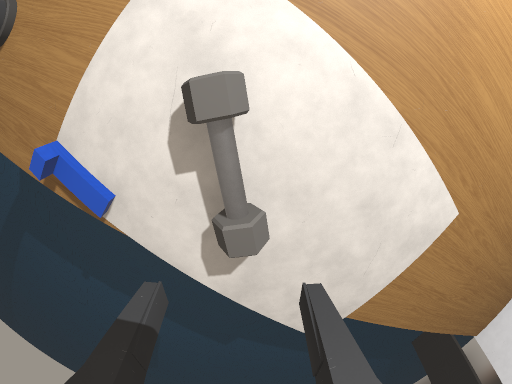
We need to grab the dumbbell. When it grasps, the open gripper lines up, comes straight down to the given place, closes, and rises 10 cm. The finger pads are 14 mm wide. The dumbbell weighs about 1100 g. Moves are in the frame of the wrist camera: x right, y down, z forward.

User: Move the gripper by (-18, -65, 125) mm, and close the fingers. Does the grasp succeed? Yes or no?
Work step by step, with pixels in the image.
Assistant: Open fingertips: (194, 172) and (257, 170)
Their height above the table: 33 mm
Way in: clear.
The fingers overlap it by 4 mm from their tips.
They meet a corner or a slope.
That's too steep for friction to hold.
Answer: No
